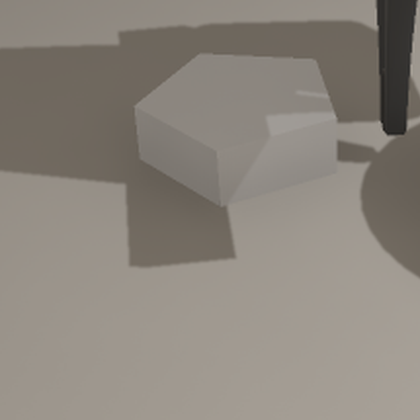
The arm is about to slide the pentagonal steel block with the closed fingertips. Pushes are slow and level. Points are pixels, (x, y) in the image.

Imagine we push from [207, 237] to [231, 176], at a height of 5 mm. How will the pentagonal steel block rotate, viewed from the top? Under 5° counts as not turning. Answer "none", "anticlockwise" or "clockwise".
none
